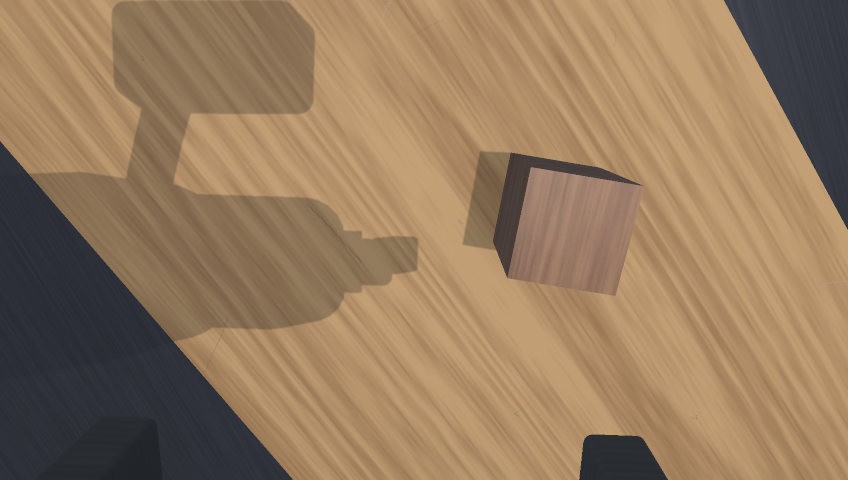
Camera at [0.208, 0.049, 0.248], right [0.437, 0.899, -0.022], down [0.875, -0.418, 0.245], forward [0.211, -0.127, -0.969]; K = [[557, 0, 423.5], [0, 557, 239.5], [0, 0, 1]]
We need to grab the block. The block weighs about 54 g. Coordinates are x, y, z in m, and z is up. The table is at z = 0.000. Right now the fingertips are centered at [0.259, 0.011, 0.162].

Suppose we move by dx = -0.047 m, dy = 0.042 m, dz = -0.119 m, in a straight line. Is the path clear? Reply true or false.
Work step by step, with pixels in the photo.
Path of the gripper's tip: [369, 459] to [451, 105]
Height above the table: 0.162 m to 0.043 m
Nothing is in the way.
Answer: true
